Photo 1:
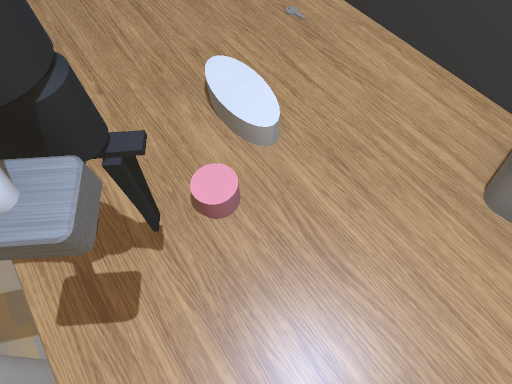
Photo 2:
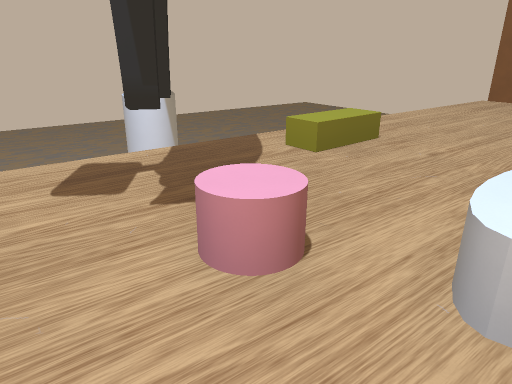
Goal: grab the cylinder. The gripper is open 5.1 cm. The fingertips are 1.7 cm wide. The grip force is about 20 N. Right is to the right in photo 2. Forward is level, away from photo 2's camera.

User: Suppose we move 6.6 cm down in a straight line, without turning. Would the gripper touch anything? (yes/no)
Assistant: yes
